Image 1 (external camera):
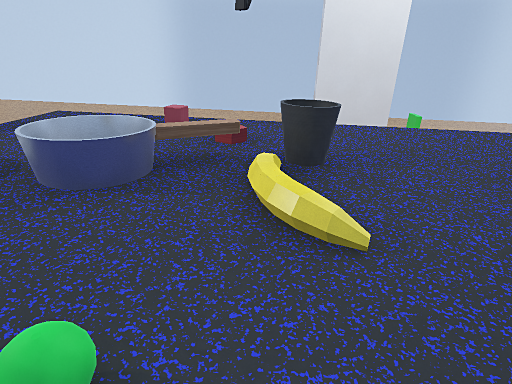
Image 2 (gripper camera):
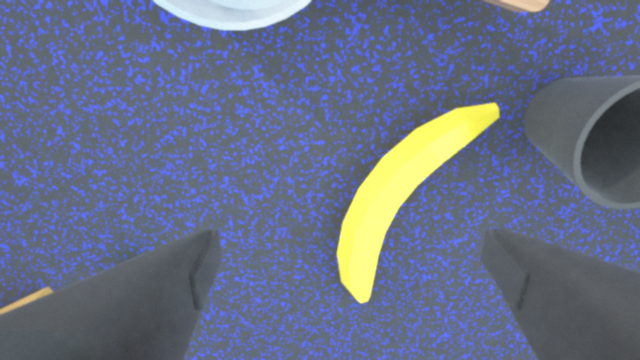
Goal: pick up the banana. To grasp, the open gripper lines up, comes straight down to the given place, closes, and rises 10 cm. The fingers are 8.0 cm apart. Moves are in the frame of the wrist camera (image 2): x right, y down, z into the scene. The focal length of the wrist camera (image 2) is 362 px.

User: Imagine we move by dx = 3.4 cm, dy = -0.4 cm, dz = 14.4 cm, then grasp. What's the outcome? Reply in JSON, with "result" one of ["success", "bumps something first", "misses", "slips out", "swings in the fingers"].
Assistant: {"result": "slips out"}

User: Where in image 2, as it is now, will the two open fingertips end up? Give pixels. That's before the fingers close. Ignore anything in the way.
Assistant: (324, 202) and (438, 202)

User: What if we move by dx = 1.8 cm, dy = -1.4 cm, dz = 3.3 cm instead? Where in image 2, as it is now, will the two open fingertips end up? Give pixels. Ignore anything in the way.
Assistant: (290, 195) and (491, 195)

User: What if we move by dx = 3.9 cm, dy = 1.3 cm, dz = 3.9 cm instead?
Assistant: (342, 258) and (535, 258)
